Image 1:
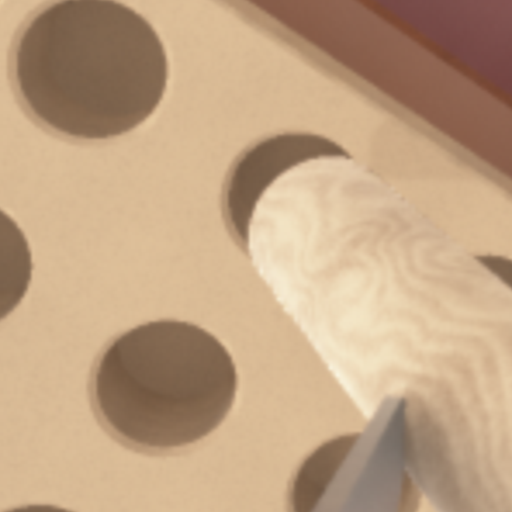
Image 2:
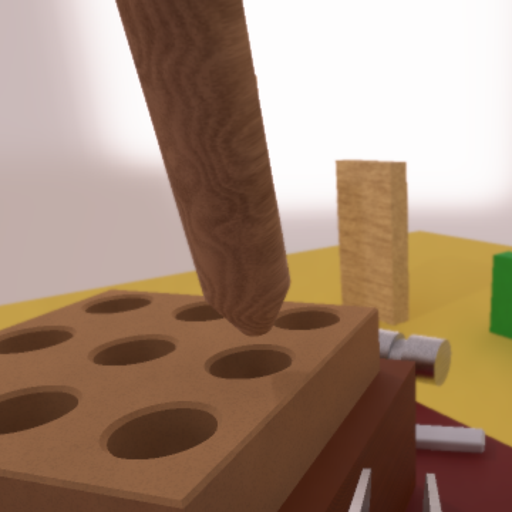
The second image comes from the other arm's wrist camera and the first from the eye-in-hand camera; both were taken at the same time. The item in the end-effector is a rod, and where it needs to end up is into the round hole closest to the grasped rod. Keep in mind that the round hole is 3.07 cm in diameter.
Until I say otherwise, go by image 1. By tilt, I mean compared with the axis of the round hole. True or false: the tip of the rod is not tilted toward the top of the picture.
False

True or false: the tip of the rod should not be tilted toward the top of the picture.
True

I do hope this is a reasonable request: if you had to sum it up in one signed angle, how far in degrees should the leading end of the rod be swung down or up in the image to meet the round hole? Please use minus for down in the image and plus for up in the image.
-7°

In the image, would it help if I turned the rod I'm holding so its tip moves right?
Yes

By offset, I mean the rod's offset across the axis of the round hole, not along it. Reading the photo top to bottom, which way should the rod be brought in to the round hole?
Toward the bottom

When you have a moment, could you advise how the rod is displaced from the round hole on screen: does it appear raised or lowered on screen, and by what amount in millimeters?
Raised, 3.6 mm
